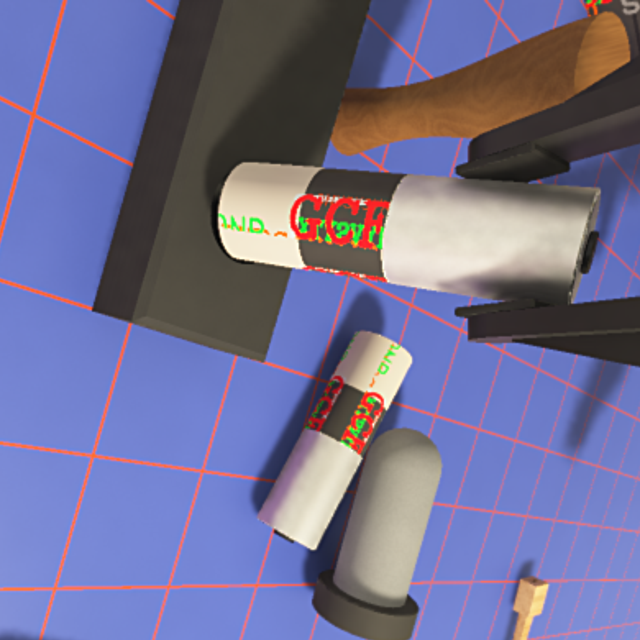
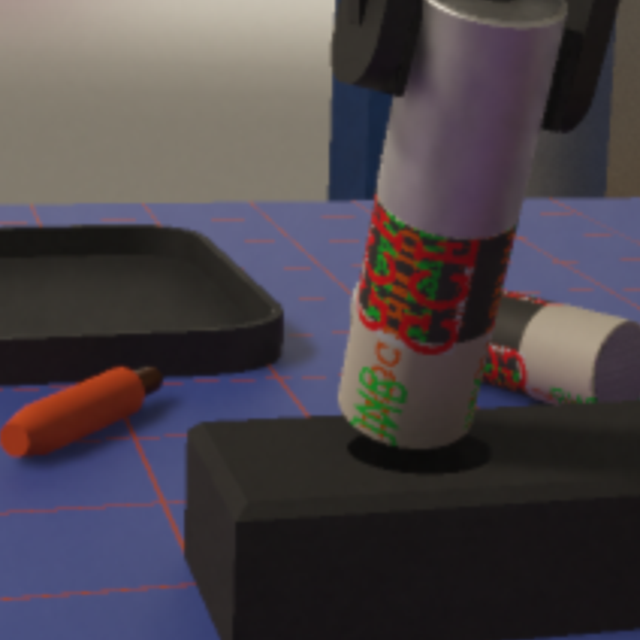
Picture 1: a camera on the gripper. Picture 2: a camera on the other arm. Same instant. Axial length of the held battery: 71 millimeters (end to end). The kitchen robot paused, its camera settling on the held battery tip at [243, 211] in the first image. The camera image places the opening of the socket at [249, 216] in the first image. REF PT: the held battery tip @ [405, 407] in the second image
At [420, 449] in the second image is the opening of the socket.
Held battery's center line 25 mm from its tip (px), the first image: [345, 223]
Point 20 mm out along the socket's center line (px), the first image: [306, 216]
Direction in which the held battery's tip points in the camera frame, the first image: [-0.85, -0.24, 0.47]
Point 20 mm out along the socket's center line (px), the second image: [426, 320]
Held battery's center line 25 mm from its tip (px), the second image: [433, 270]
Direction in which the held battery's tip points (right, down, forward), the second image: [-0.17, 0.86, 0.48]
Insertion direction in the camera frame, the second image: [-0.04, 0.99, 0.16]
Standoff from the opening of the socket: 5.1 mm
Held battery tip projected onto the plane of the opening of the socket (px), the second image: [404, 438]
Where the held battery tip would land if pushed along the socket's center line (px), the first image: [230, 211]
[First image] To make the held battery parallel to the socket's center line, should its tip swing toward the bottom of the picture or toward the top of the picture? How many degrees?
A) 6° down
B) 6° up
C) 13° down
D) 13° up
A
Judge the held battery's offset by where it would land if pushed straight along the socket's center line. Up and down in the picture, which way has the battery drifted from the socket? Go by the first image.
Up
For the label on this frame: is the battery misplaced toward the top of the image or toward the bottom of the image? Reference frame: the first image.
Top
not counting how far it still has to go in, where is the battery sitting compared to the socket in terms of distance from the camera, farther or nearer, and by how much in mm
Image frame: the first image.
nearer, 5.5 mm
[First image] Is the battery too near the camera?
Yes
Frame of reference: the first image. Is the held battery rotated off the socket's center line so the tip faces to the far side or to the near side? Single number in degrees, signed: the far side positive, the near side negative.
-20
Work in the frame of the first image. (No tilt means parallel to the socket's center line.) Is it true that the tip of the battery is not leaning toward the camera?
No
